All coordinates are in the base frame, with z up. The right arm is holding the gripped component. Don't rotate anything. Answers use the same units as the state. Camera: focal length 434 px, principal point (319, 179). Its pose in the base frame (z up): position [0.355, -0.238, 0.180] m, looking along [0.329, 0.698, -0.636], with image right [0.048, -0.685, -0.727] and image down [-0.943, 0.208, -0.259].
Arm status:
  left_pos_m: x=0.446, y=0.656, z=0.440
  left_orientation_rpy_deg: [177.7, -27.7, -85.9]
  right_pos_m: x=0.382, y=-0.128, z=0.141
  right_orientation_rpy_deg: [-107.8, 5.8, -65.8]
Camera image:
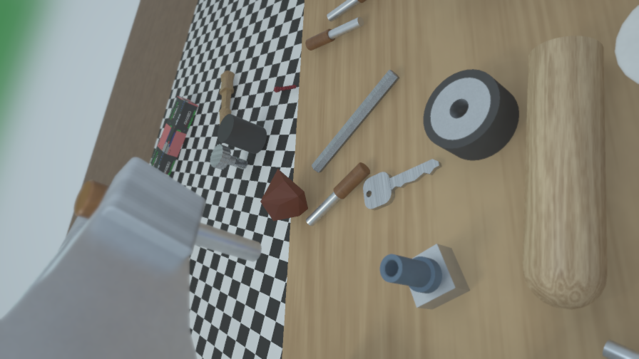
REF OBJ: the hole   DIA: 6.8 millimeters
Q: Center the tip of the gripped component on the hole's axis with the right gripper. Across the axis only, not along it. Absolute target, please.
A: x=0.385, y=-0.129, z=0.141
